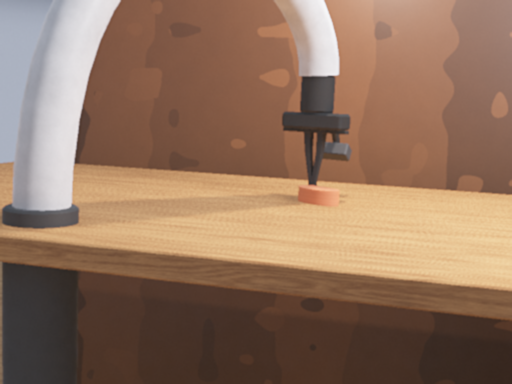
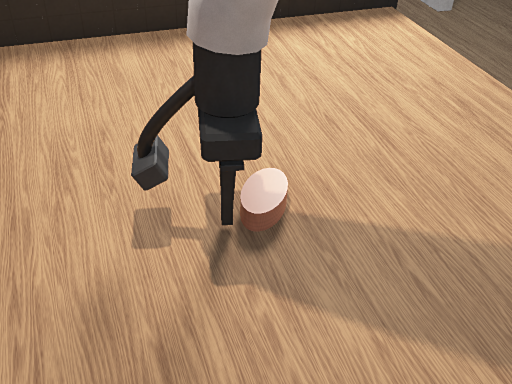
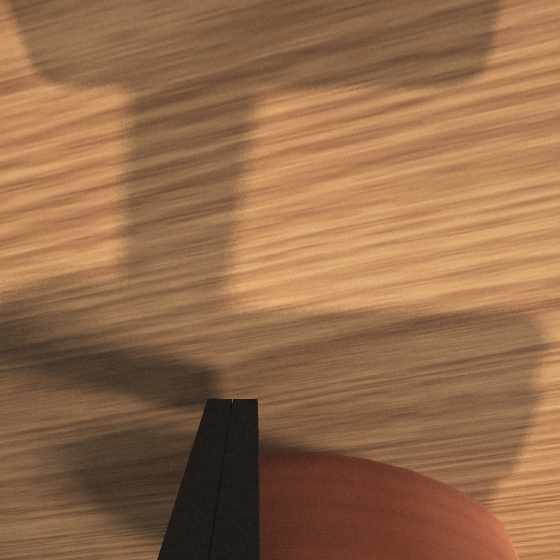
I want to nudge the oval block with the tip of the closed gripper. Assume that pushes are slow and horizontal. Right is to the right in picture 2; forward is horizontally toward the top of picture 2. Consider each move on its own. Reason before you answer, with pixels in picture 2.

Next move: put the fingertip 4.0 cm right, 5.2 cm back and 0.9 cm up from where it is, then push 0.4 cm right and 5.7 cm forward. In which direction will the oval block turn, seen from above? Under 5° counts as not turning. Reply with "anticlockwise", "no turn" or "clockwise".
Center of mass: [264, 198]
Path: [265, 251] to [268, 213]
Looking along the push, its line passes 0.6 cm right of the center of mass.
The fingertip meets that side 38° from head-on, so it slides along it, and the force ends up near the center of mass.
Answer: no turn

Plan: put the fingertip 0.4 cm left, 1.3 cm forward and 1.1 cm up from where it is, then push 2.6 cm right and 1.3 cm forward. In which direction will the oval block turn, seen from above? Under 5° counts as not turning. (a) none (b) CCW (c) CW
Center of mass: [264, 198]
Path: [223, 206] to [248, 199]
Looking along the push, its line passes 0.1 cm left of the center of mass.
That leaves almost no lever to turn it.
Answer: a

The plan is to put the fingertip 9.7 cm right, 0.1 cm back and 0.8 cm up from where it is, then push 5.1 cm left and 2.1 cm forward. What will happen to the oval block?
Center of mass: [264, 198]
Path: [319, 219] to [270, 205]
Looking along the push, its line passes 1.0 cm left of the center of mass.
Pushing on the left turns it clockwise.
Answer: It slides, and turns clockwise by about 15° (seen from above).
